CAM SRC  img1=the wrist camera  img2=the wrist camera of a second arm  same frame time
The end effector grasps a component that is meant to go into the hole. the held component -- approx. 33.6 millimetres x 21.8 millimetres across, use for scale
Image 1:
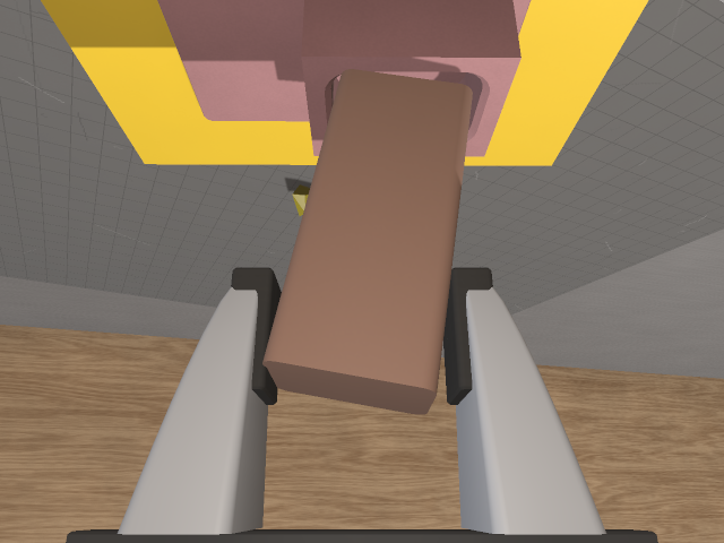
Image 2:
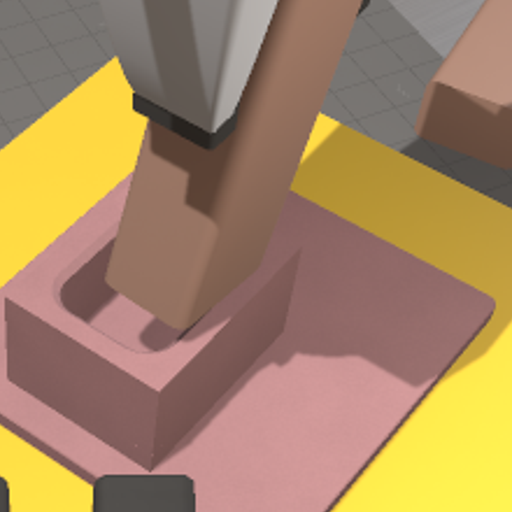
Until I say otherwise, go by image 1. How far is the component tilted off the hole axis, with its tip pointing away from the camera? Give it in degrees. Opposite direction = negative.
5
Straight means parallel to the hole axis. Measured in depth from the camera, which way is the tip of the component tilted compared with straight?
Away from the camera
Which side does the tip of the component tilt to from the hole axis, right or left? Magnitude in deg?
Right, 10 degrees
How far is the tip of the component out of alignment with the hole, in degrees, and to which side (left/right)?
10 degrees, right
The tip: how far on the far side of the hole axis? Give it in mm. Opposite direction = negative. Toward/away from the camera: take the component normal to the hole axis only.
-6.8
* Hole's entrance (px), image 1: (404, 113)
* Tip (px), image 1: (403, 108)
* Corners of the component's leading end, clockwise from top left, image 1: (340, 67), (475, 85), (460, 144), (342, 127)
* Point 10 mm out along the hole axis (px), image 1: (405, 143)
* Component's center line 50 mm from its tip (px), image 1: (371, 274)
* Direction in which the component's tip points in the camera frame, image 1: [0.18, -0.88, 0.45]
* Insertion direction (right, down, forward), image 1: [0.00, -0.92, 0.38]
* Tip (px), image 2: (184, 270)
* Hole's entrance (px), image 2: (155, 270)
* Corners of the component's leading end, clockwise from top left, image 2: (98, 279), (186, 212), (265, 262), (181, 334)
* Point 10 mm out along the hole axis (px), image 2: (158, 238)
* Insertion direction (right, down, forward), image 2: [0.00, 0.56, 0.83]
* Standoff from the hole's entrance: 3.8 mm
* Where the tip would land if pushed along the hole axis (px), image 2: (182, 282)
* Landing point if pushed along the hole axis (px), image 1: (403, 96)
